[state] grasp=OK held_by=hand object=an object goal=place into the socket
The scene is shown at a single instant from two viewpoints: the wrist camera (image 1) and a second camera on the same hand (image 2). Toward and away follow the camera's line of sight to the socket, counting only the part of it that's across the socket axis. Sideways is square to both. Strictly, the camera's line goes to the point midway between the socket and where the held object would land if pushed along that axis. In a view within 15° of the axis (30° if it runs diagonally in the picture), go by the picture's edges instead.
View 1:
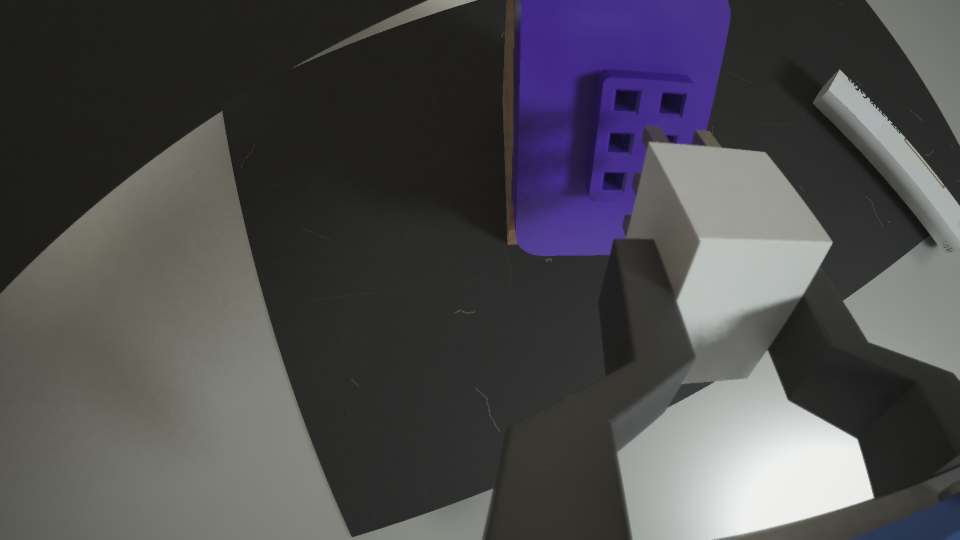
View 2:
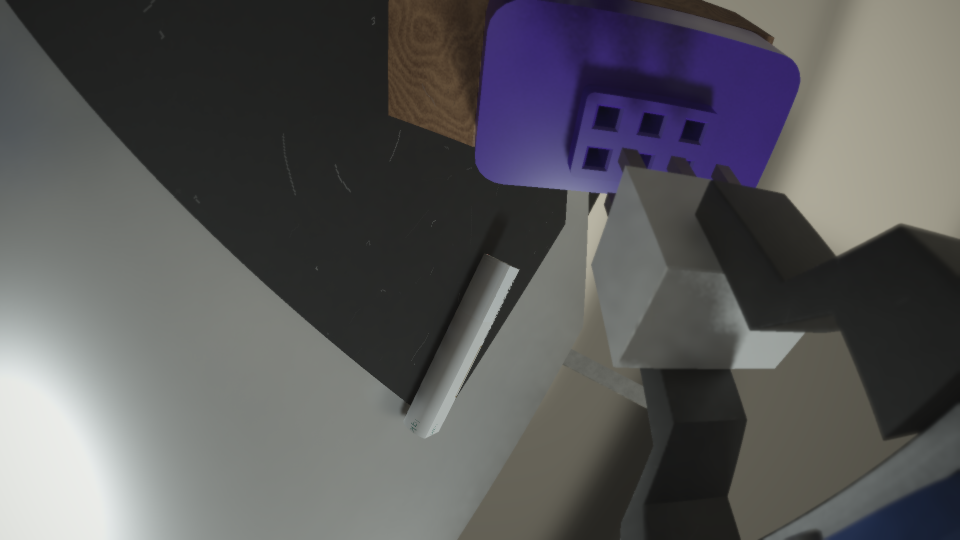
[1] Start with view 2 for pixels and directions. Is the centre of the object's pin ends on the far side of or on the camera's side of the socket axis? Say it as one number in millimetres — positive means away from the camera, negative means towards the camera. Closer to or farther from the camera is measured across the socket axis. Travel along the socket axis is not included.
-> 0.8

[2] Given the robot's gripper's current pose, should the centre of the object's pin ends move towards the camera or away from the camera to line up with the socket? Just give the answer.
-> Towards

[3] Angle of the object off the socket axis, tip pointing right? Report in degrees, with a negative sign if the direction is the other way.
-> 0

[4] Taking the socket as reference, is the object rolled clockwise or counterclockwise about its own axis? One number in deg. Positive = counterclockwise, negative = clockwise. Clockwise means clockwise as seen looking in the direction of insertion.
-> -1

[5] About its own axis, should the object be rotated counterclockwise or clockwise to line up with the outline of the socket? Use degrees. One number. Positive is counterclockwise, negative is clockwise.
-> 1
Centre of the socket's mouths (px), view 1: (642, 145)
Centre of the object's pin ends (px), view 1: (664, 180)
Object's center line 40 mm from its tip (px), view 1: (726, 313)
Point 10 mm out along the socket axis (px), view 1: (652, 165)
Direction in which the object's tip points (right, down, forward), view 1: [0.00, -0.70, 0.72]
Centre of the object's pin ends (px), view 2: (667, 184)
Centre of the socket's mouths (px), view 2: (646, 145)
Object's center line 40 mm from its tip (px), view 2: (728, 317)
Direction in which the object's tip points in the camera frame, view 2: [0.00, -0.70, 0.72]
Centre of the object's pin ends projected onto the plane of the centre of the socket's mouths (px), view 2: (647, 147)
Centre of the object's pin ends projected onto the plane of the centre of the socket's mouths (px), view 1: (644, 143)

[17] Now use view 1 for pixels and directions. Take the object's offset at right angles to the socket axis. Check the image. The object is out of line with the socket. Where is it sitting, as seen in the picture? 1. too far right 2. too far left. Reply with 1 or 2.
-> 1

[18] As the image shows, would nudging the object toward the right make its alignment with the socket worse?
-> Yes
